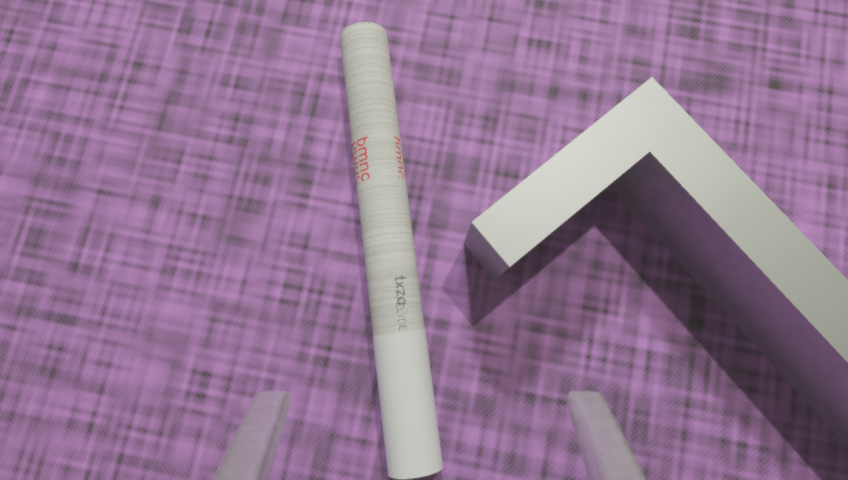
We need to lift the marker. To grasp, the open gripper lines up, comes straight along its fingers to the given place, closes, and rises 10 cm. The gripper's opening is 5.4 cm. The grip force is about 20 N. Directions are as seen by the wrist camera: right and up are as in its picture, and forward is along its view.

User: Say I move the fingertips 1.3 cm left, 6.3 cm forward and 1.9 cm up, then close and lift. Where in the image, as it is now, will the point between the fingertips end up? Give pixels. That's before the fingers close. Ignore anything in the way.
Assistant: (386, 278)

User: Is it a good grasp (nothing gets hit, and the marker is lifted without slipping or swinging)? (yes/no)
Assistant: yes

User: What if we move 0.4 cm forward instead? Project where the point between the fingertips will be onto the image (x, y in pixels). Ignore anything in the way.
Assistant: (425, 392)

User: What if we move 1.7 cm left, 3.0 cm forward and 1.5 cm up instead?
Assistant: (359, 302)

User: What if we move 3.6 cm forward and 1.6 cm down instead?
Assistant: (427, 419)

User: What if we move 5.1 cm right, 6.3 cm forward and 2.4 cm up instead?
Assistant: (589, 262)

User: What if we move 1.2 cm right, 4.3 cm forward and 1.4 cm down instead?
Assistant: (469, 400)
